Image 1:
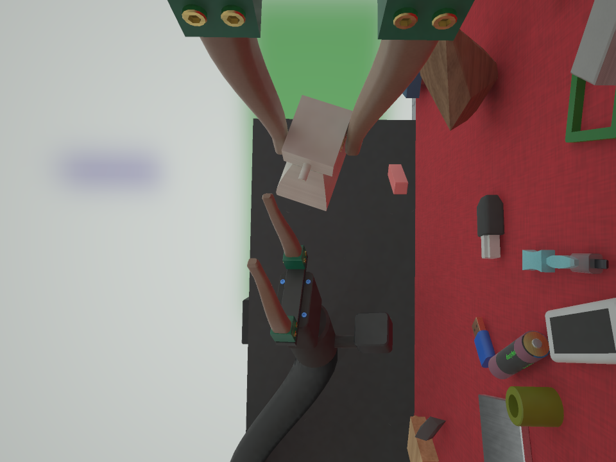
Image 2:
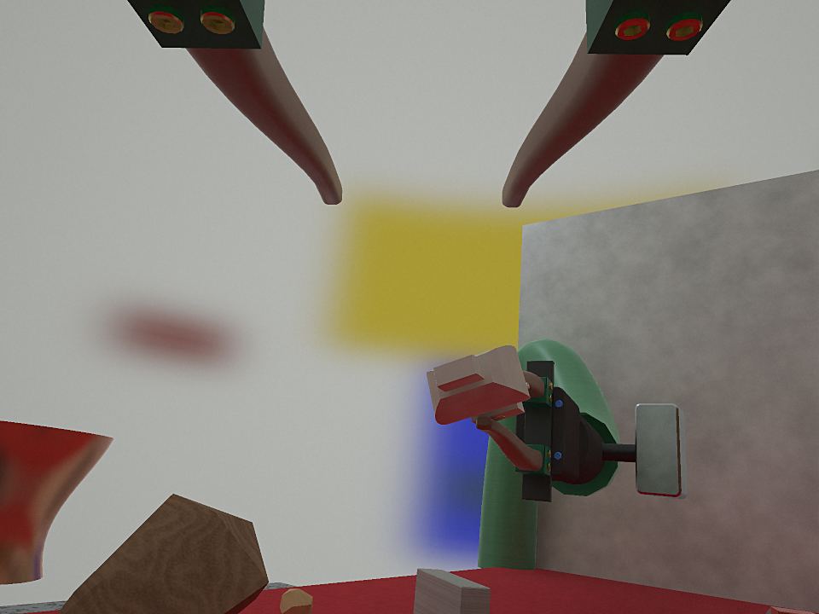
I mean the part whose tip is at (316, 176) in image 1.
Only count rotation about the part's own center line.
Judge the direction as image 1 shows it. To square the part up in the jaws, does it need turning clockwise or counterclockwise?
Counterclockwise
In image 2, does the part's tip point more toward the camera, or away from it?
Toward
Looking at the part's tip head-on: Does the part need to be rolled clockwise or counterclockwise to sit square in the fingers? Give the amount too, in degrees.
Clockwise, 18°
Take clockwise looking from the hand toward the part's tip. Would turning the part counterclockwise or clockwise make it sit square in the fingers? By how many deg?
Counterclockwise, 18°
